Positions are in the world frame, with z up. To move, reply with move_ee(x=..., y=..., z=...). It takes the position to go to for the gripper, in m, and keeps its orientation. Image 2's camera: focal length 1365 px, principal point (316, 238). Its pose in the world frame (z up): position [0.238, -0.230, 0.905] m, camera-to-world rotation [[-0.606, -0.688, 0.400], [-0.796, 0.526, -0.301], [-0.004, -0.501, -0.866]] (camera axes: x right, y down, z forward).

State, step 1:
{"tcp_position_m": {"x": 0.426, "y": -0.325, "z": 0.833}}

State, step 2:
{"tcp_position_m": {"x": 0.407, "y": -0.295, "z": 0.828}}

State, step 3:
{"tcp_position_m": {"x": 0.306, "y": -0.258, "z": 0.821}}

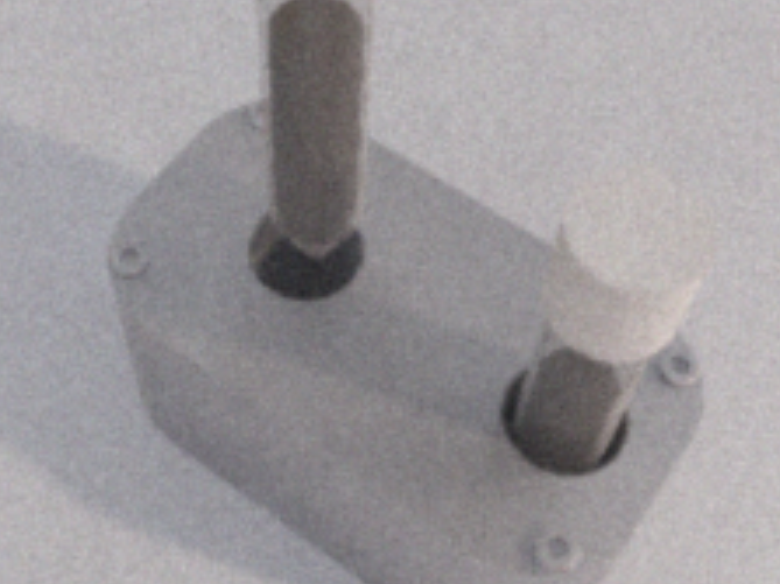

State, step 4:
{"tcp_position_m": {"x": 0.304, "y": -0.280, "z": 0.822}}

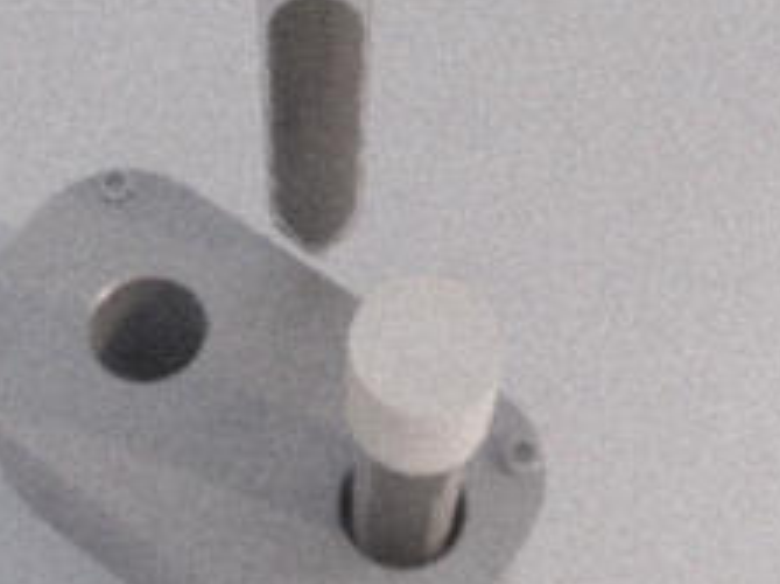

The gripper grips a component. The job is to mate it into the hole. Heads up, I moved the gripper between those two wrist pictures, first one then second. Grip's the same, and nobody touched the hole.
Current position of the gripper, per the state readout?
{"x": 0.304, "y": -0.280, "z": 0.822}
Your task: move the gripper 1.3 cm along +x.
move_ee(x=0.317, y=-0.280, z=0.822)
